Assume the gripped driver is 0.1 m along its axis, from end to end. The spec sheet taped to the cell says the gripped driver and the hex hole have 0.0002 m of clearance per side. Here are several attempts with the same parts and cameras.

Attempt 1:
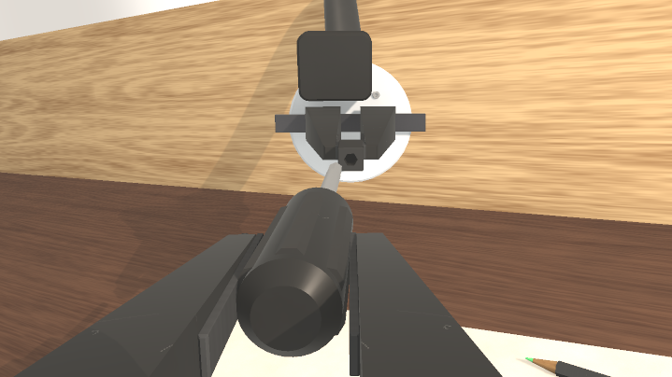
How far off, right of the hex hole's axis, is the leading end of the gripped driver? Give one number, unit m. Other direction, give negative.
-0.005
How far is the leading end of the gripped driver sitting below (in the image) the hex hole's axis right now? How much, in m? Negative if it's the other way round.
0.001
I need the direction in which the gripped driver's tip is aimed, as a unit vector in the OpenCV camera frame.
[0.03, -0.20, 0.98]
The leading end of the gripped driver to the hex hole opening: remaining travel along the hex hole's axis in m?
Can't tell exactly when looking along the axis: roughly 0.011 to 0.030 m. A side view would settle it.

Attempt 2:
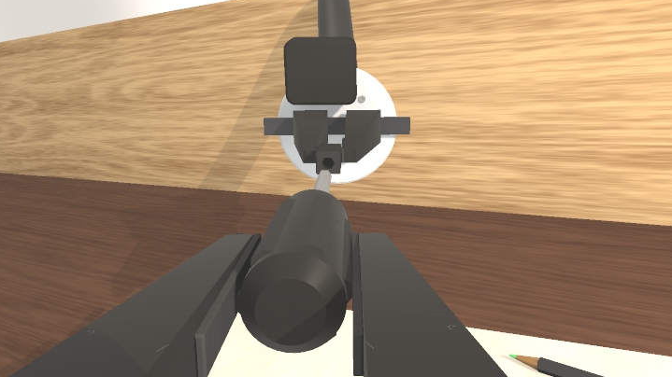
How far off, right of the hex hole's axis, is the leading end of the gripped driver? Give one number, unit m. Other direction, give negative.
0.000
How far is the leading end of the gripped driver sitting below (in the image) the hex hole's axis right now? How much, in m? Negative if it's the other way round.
0.000
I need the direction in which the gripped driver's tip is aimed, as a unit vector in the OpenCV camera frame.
[-0.02, -0.17, 0.99]
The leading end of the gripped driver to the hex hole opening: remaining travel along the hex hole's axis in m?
Can't tell exactly when looking along the axis: roughly 0.020 to 0.041 m. A side view would settle it.

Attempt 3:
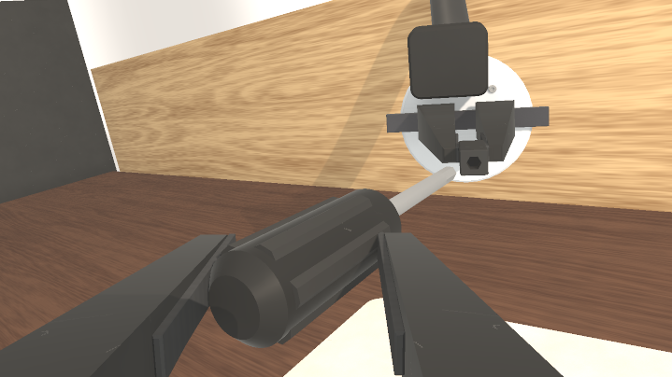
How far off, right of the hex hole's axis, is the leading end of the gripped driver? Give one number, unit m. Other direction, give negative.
-0.008
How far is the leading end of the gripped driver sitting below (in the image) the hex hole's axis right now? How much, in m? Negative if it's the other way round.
0.001
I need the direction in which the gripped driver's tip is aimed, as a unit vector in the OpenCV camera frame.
[0.49, -0.18, 0.85]
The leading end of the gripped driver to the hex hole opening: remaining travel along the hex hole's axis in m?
Can't tell exactly when looking along the axis: roughly 0.008 to 0.027 m. A side view would settle it.

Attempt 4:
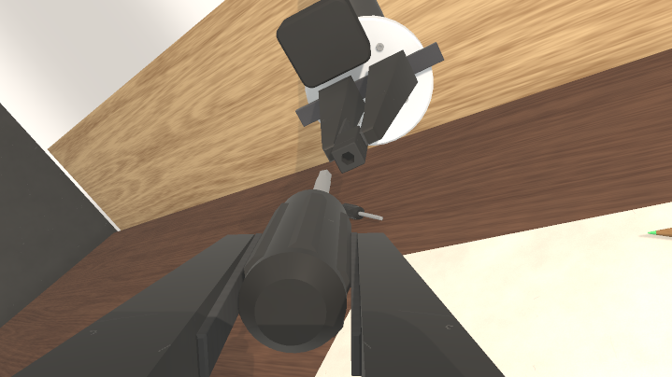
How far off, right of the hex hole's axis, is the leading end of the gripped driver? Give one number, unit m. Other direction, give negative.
-0.006
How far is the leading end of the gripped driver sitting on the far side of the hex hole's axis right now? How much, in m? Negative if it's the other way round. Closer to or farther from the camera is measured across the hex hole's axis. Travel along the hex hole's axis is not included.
0.006
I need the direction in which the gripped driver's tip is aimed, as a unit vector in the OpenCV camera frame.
[-0.02, -0.17, 0.99]
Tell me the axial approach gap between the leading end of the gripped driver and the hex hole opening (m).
0.009 m

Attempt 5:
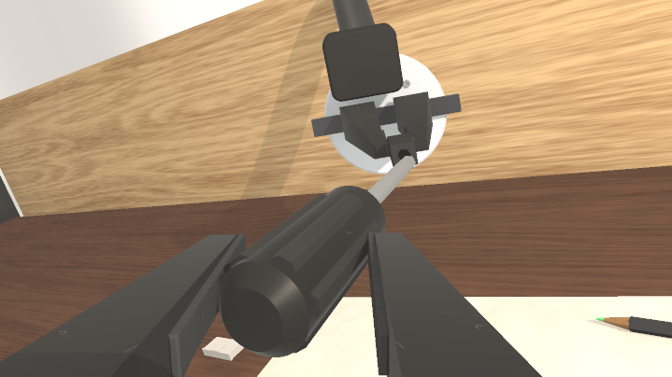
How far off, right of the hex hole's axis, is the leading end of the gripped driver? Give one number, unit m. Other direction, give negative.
0.000
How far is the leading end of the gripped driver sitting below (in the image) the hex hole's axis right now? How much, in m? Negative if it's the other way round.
-0.002
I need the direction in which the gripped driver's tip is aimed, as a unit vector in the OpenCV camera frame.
[0.33, -0.23, 0.91]
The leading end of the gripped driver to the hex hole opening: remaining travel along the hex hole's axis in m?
Can't tell exactly when looking along the axis: roughly 0.018 to 0.038 m. A side view would settle it.

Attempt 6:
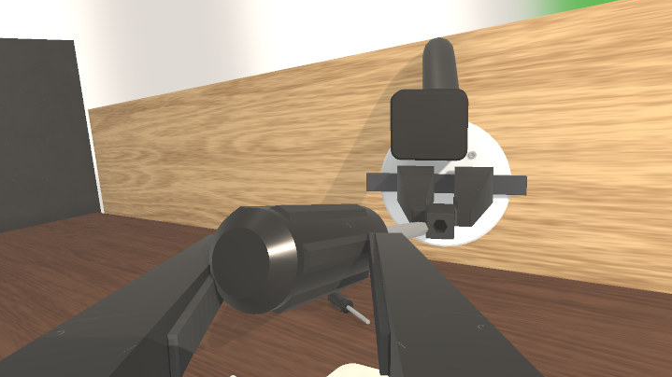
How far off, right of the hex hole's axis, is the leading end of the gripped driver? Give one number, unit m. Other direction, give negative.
-0.006
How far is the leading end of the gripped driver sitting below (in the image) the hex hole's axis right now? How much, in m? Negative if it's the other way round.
0.000
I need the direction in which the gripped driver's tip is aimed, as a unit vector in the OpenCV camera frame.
[0.39, 0.08, 0.92]
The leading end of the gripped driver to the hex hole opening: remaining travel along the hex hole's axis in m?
Can't tell exactly when looking along the axis: roughly 0.001 to 0.020 m. A side view would settle it.

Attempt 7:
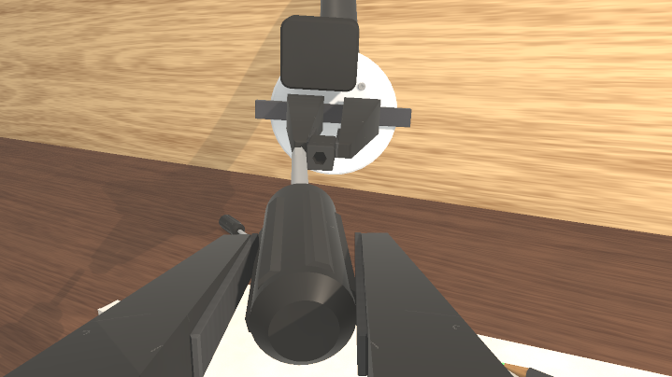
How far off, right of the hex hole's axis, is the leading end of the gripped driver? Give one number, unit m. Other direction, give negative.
-0.007
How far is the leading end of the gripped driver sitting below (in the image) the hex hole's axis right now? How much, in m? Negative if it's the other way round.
-0.003
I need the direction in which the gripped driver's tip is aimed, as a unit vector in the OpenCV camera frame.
[-0.13, -0.28, 0.95]
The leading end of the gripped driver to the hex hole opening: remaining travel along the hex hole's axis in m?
Can't tell exactly when looking along the axis: roughly 0.002 to 0.021 m. A side view would settle it.

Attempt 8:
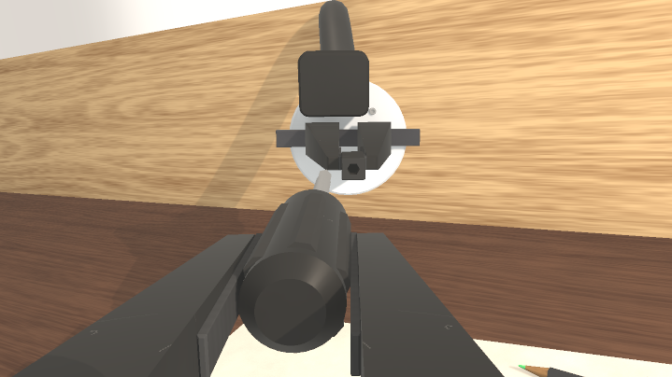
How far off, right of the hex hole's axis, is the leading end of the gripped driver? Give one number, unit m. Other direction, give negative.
-0.011
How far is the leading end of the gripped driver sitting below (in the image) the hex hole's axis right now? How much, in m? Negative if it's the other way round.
-0.002
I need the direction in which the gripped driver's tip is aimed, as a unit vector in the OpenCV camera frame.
[-0.02, -0.17, 0.99]
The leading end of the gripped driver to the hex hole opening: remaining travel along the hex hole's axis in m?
Can't tell exactly when looking along the axis: roughly 0.024 to 0.045 m. A side view would settle it.
